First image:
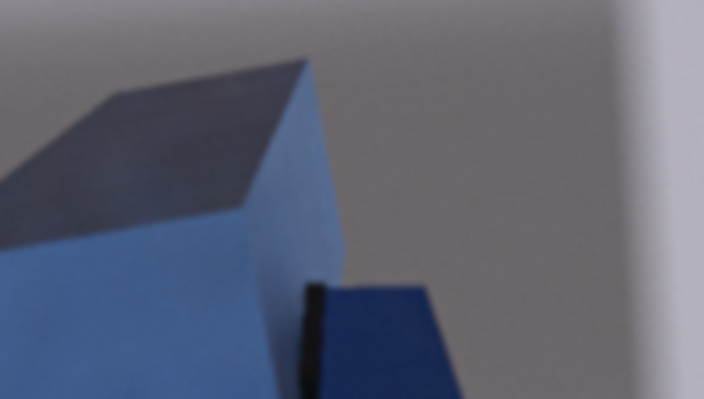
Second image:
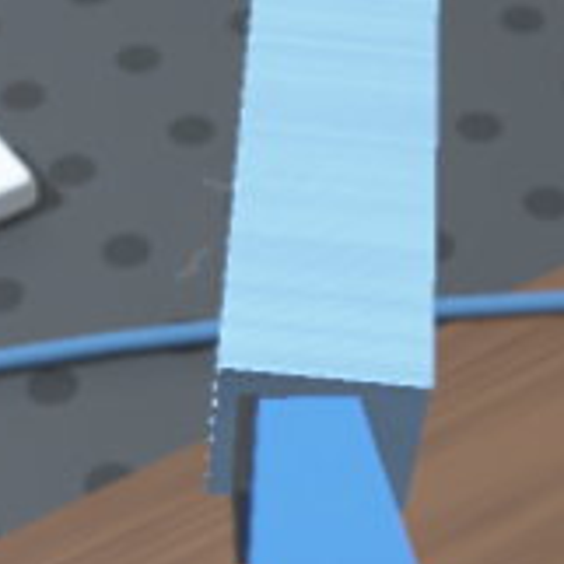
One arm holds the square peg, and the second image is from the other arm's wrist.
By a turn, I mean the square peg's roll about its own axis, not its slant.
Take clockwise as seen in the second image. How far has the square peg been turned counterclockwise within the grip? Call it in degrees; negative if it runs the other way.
-8

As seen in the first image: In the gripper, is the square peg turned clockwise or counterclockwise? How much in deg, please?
counterclockwise, 8 deg

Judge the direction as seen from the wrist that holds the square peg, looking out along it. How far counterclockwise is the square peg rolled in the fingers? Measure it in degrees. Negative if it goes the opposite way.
+8

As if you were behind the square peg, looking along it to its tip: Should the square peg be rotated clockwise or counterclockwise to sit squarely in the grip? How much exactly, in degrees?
clockwise, 8 deg

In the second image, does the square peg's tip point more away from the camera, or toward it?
toward
